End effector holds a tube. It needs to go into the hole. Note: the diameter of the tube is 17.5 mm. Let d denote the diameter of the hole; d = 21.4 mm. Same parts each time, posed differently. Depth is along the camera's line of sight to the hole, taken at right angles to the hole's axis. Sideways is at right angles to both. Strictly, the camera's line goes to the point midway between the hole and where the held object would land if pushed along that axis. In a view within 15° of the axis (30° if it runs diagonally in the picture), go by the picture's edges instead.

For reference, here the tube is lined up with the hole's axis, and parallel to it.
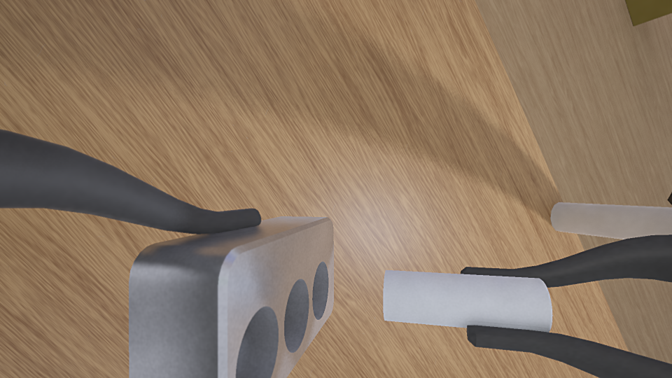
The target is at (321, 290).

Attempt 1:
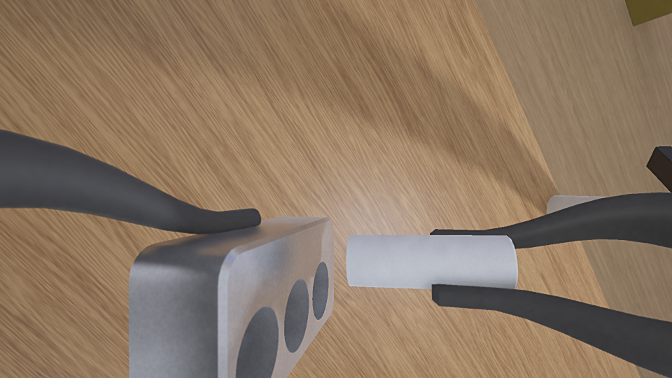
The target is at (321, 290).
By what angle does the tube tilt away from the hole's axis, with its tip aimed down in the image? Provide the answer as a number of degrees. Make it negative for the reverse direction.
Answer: 1.6
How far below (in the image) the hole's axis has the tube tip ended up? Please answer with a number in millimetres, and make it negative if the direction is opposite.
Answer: -11.2
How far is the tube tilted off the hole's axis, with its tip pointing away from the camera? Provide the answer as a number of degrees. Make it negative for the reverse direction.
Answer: -1.1
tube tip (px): (350, 260)
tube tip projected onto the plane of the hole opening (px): (314, 258)
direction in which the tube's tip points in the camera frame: [-0.98, 0.03, 0.21]

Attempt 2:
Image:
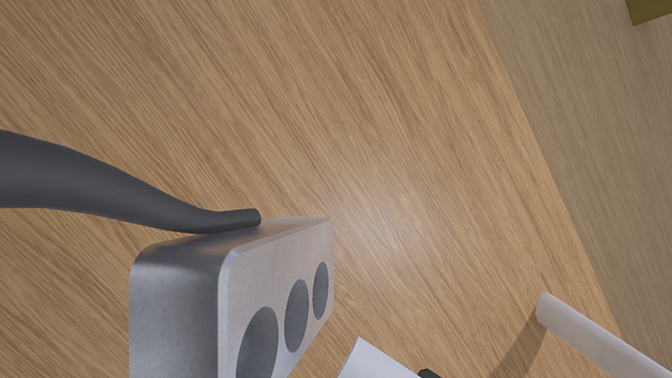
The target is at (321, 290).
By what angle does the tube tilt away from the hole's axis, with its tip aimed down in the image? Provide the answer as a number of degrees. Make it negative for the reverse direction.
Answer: -26.4
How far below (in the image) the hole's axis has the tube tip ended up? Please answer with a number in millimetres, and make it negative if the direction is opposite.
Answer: 22.9
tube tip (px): (347, 358)
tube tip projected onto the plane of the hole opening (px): (322, 355)
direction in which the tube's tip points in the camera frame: [-0.85, -0.48, 0.21]

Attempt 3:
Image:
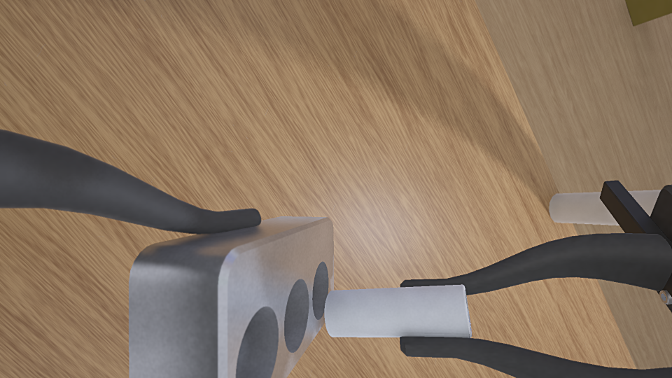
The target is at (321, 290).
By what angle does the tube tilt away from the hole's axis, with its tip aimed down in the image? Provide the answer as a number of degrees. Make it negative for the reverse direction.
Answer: 5.6
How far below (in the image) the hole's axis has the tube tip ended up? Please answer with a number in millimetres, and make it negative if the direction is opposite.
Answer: 8.2
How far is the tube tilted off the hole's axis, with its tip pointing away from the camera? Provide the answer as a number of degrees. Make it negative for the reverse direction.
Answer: 8.6
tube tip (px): (333, 313)
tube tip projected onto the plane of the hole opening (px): (326, 312)
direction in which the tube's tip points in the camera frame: [-0.93, 0.15, 0.34]

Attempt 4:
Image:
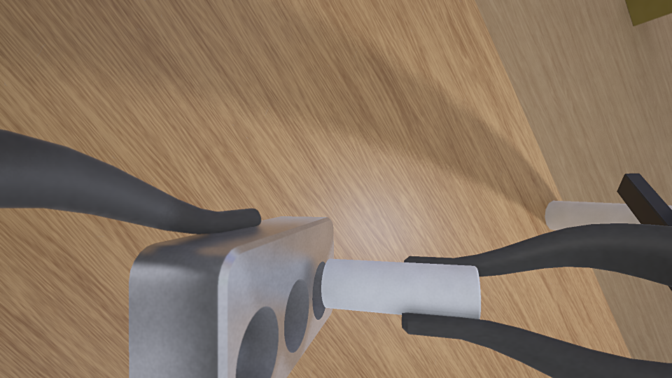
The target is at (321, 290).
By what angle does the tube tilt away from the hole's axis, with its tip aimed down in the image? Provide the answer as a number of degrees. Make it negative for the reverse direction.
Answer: -0.3
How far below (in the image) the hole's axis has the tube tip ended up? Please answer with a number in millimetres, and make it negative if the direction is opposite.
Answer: -2.8
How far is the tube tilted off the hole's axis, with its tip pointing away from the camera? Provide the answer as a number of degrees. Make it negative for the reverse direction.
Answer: 2.1
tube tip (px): (328, 282)
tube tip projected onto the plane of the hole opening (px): (318, 282)
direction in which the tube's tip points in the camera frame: [-0.96, 0.01, 0.27]

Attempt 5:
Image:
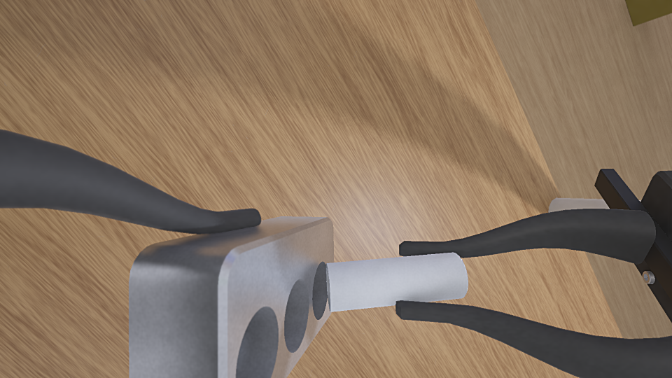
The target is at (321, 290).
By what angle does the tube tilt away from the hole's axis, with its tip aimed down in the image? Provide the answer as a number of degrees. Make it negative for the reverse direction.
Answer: 9.0
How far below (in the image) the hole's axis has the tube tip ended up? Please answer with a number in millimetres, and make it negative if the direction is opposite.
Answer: -1.2
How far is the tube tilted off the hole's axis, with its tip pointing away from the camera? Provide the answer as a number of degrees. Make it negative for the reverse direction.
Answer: -18.8
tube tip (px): (328, 287)
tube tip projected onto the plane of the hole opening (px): (319, 286)
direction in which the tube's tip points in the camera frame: [-0.99, 0.06, -0.12]
